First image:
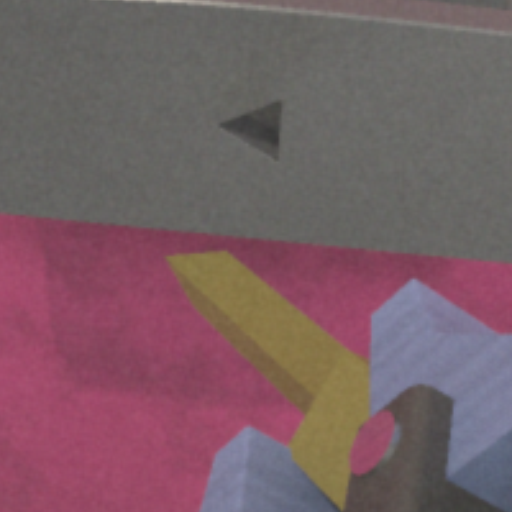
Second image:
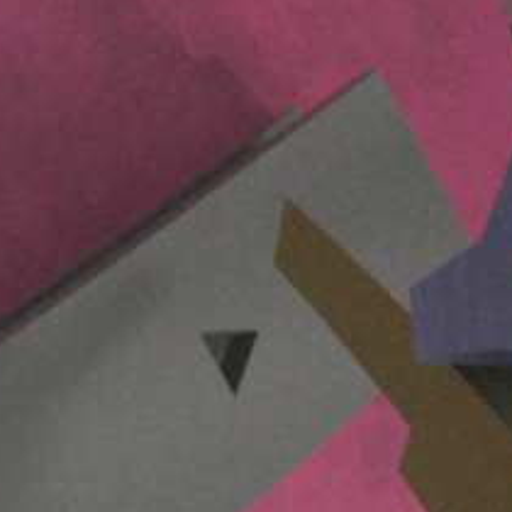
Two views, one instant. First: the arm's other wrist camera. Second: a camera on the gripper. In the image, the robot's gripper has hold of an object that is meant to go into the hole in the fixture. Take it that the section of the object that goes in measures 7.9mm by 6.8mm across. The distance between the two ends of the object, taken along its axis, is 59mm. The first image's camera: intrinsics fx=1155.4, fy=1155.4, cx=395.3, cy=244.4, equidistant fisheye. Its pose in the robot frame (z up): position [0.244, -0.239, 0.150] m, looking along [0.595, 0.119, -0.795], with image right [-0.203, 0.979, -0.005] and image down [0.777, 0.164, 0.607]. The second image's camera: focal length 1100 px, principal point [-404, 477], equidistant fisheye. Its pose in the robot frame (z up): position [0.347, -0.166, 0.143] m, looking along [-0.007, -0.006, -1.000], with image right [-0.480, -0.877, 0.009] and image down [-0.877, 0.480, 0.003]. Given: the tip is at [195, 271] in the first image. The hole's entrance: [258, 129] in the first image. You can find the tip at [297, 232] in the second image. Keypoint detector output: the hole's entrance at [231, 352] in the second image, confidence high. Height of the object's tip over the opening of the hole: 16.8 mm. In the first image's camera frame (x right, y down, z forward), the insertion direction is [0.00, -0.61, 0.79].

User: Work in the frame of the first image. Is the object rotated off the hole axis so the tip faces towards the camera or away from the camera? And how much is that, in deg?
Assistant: Away, 24°
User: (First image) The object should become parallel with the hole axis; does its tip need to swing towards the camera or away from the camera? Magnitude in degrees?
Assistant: Towards, 24°
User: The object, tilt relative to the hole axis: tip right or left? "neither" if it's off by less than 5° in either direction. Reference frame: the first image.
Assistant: Left
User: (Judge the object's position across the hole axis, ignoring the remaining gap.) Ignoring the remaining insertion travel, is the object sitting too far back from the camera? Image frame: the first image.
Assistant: Yes.
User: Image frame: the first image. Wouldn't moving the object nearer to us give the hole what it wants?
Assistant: Yes
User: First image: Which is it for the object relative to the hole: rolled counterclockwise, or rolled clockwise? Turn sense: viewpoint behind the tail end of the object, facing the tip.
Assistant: Clockwise
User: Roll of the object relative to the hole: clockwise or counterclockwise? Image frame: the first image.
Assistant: Clockwise
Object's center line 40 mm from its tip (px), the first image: [350, 412]
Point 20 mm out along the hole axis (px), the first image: [240, 224]
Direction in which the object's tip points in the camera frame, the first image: [-0.50, -0.30, 0.81]
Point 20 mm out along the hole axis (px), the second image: [328, 334]
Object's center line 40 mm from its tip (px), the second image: [461, 406]
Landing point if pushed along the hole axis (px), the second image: [219, 258]
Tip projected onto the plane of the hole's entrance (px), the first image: [213, 191]
